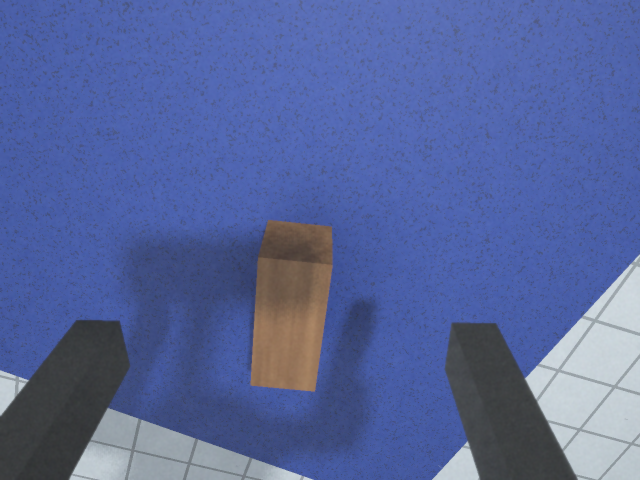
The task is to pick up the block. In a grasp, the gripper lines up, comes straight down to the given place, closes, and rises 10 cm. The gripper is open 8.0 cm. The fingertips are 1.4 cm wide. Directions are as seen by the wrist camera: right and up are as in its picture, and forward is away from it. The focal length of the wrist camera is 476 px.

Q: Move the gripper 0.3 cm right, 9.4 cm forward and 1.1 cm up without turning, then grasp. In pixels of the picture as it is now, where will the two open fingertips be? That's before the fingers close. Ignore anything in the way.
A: (219, 273) and (397, 274)

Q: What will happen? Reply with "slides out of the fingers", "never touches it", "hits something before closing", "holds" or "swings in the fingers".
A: holds

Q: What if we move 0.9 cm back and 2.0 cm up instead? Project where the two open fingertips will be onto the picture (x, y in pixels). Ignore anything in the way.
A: (110, 261) and (457, 263)

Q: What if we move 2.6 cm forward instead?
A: (160, 323) and (423, 324)

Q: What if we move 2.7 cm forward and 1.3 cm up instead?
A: (162, 280) and (423, 282)

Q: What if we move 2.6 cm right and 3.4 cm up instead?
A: (230, 203) and (551, 204)
